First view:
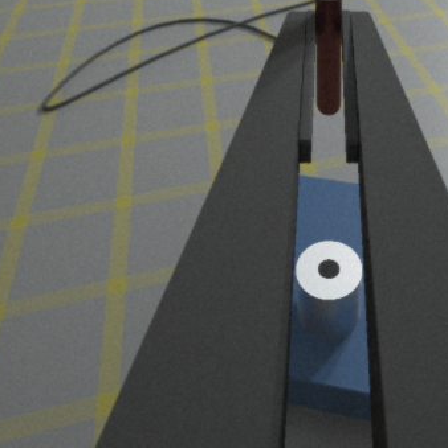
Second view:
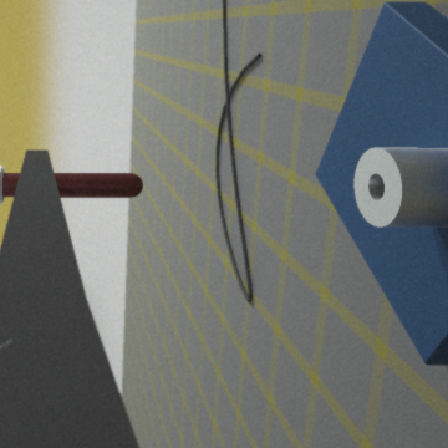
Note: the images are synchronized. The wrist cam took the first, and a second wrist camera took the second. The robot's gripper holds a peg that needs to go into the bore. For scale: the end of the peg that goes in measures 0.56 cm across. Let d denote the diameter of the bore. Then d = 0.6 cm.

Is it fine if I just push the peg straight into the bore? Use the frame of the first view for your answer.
Yes. It's lined up and straight, so slide it straight in.
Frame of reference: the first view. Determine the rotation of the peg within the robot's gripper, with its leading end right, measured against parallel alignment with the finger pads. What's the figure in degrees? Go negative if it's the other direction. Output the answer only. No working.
0
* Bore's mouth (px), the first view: (328, 268)
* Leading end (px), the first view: (328, 112)
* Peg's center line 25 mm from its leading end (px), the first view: (328, 18)
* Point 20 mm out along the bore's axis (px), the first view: (329, 213)
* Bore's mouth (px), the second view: (376, 187)
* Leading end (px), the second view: (142, 185)
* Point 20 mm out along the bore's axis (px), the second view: (285, 186)
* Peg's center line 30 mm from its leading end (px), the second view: (9, 185)
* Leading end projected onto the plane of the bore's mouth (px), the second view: (376, 187)
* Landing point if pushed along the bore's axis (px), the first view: (328, 269)
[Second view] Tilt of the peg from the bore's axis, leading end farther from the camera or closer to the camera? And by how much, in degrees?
Farther, 1°
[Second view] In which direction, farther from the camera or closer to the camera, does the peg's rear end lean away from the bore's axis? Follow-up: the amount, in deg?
Closer, 1°
